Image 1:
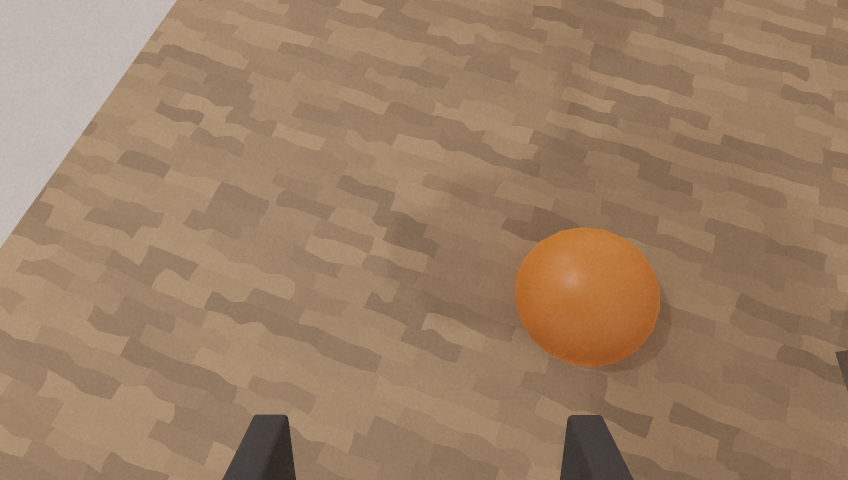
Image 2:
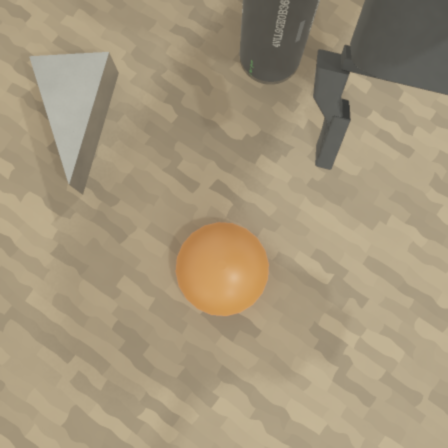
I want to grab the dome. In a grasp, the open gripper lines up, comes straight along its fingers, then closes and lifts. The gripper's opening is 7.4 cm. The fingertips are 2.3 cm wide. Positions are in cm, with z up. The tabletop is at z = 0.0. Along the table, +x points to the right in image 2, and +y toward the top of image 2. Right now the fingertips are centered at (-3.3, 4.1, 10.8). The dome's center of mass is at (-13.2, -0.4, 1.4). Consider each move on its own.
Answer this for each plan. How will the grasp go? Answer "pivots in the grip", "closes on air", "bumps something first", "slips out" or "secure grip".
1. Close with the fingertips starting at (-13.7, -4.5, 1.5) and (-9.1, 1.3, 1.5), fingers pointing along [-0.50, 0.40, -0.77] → slips out
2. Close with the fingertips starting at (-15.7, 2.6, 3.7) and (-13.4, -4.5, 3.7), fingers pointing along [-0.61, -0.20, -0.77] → slips out
